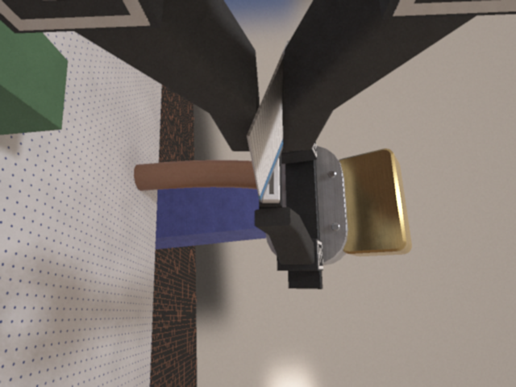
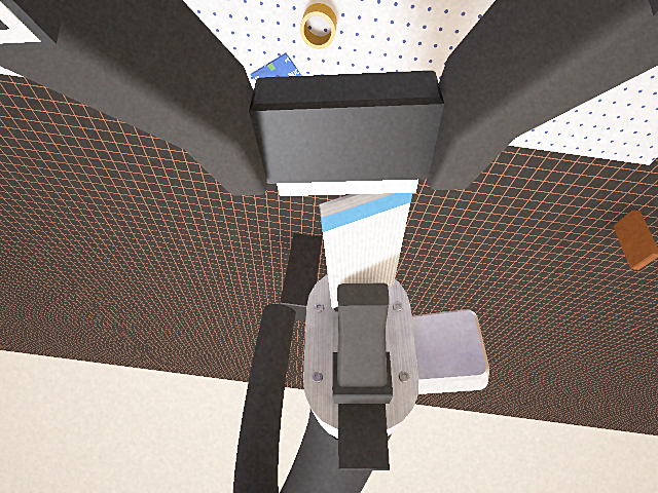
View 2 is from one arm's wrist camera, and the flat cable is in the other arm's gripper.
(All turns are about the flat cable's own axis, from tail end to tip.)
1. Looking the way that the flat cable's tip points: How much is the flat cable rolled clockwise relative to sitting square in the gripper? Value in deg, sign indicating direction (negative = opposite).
+21
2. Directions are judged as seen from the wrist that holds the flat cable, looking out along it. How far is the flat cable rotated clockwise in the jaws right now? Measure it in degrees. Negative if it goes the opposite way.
+21
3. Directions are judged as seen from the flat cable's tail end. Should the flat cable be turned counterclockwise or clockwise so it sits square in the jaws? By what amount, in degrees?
counterclockwise, 21°
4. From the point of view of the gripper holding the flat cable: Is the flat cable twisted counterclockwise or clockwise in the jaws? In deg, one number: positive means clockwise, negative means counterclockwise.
+21
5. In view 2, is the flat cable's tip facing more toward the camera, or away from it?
toward
